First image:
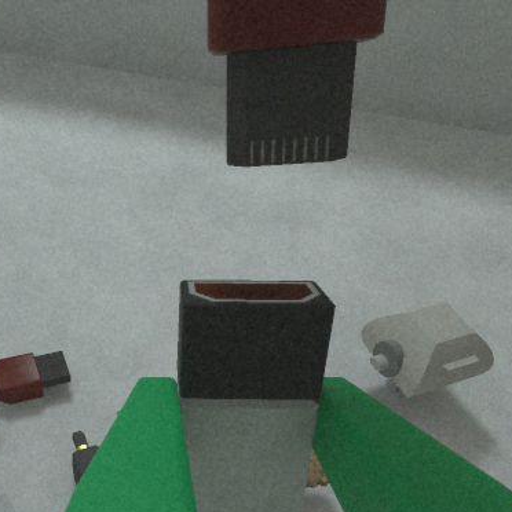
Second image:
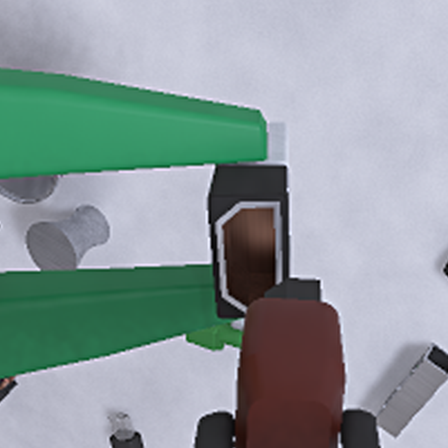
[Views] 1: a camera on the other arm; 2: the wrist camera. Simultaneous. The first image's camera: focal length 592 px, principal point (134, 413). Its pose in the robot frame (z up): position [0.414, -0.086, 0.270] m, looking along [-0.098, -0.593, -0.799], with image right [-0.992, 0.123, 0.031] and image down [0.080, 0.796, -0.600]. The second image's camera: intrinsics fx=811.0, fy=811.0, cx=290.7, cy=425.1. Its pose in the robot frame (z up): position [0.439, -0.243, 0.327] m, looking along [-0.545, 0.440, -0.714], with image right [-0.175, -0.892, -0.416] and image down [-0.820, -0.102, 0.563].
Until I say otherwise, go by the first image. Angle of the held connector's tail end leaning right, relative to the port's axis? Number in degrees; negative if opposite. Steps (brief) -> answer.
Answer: Tip at (285, 161)
20 mm back along its center line: (291, 24)
If it were straight, that would be at (300, 23)
The difference has a component of 9.4 px left
At about 6.54 px/mm, that's 9.4 / 6.54 = 1.4 mm
Its tail end leans asin(1.4 / 20) = 4° that way, so its tip points right
Answer: -4

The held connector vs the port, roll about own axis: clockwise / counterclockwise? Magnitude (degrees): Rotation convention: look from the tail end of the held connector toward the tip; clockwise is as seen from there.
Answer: Clockwise, 5°

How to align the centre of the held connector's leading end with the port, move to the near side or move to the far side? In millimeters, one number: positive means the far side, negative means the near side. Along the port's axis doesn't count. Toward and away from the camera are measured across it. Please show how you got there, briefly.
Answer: The first image: tip at (285, 161), port at (253, 291)
The second image: tip at (289, 331), port at (250, 259)
Let g be the gap along the axis, d the offset away from the first image's camera, and s the offset to the right in the first image
s ≈ 3.2 mm
In the first image it looks 22.3 mm out along the axis: 0.96 g + 0.28 d = 22.3
In the second image it looks 8.1 mm across the axis (right is positive): 1.0 d - 0.04 s = 8.1
Solving: g = 20.8 mm, d = 8.2 mm
Answer: -8.2

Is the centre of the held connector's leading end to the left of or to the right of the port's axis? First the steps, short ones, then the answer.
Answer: Tip at (285, 161), port at (253, 291)
Gap along the axis ≈ 20.9 mm
Pushed straight in, it lands at (272, 280)
Its miss has a component of 17.5 px right
Scale that way ≈ 5.52 px/mm
Offset = 17.5 / 5.52 = 3.2 mm
Answer: Right
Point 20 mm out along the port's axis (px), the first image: (265, 171)
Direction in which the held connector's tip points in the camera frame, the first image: [0.07, 0.88, 0.48]
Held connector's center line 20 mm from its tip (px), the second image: (287, 384)
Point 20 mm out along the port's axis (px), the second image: (245, 306)
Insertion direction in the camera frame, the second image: [0.00, -0.57, 0.82]
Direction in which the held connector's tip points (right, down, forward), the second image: [0.01, -0.51, 0.86]
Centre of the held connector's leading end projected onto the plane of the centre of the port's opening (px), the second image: (289, 281)
